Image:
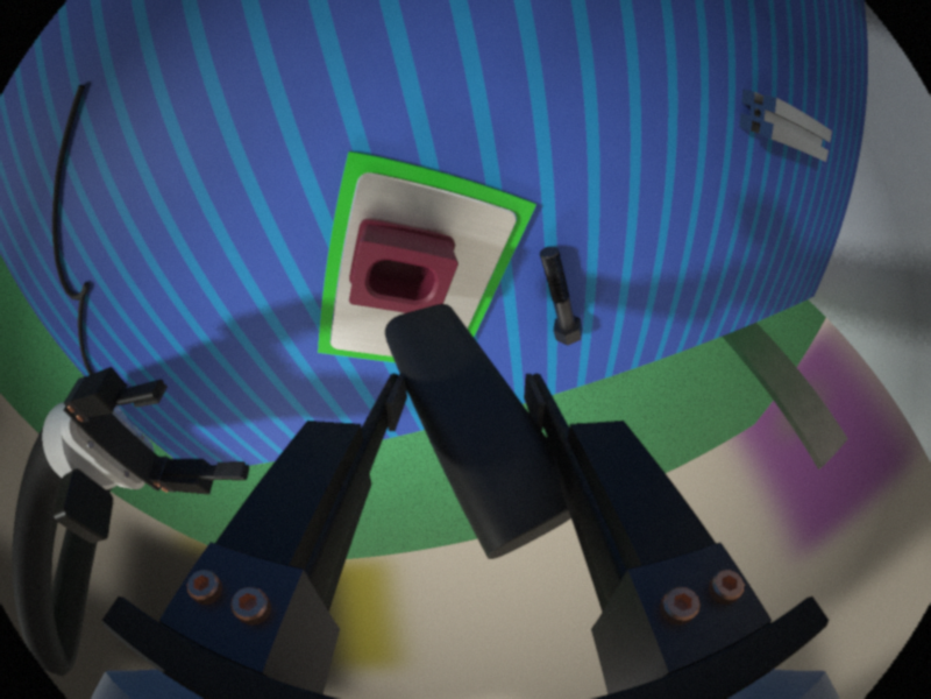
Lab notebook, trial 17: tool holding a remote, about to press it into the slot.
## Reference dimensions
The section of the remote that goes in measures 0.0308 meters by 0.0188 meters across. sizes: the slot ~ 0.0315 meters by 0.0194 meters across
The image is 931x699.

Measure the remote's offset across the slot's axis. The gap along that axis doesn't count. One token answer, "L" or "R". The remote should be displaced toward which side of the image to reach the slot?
L
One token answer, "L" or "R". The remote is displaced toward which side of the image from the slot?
R
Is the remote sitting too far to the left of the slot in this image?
No
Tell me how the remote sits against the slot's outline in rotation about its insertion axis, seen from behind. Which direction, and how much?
Counterclockwise, 21 degrees
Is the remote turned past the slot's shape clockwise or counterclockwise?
counterclockwise
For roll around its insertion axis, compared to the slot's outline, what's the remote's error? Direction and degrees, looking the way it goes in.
Counterclockwise 21°
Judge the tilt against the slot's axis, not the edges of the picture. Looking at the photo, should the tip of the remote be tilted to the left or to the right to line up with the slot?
To the right.
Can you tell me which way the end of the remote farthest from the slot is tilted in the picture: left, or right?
Right
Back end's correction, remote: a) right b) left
b
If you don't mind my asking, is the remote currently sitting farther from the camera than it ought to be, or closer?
farther
